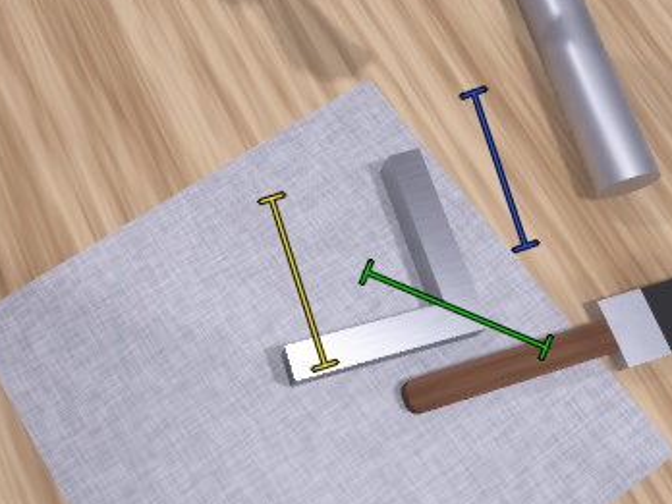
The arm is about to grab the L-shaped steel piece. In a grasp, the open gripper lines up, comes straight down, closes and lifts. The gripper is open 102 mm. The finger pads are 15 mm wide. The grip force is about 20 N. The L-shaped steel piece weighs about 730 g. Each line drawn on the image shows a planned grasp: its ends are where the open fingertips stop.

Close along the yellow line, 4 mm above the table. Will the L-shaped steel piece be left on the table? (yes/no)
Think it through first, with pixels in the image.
Open fingertips: [271, 198] and [325, 365]
Way in: a finger hits the L-shaped steel piece at [346, 356].
Answer: yes
